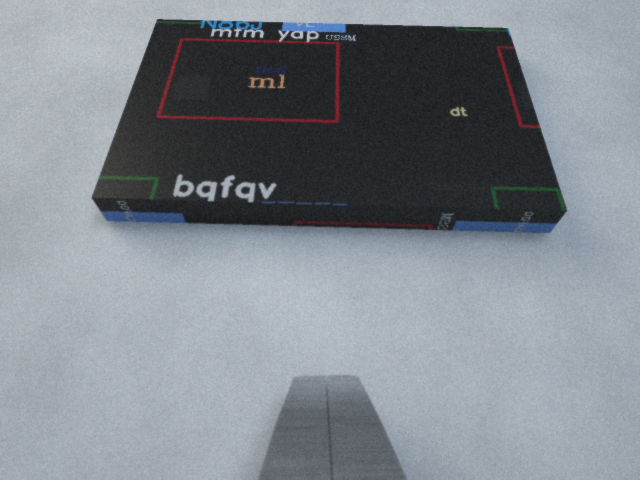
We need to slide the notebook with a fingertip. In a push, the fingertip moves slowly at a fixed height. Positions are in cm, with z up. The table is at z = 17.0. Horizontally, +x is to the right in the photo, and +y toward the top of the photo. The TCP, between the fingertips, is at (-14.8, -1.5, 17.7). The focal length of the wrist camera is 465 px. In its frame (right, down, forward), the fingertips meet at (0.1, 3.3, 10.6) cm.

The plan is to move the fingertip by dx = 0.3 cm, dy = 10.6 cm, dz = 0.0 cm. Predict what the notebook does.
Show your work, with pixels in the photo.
The push goes from (325, 384) to (331, 80).
In the photo, it goes mostly up.
The center of mass is at (330, 113).
The push's line passes through the center of mass.
Pushing up, through the center of mass, slides it with almost no turn.
Answer: It slides along with almost no turn.

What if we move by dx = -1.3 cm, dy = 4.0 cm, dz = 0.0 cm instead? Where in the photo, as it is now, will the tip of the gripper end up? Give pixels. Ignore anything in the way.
(276, 236)

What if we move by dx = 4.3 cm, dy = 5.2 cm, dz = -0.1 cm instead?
(471, 206)
